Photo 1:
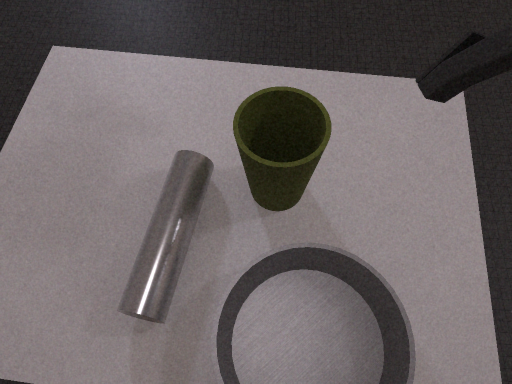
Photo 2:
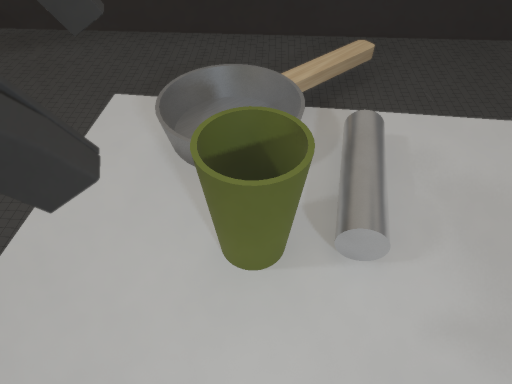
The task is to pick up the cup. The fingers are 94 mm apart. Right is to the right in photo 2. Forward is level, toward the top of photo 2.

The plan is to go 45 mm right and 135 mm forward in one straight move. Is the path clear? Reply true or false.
true
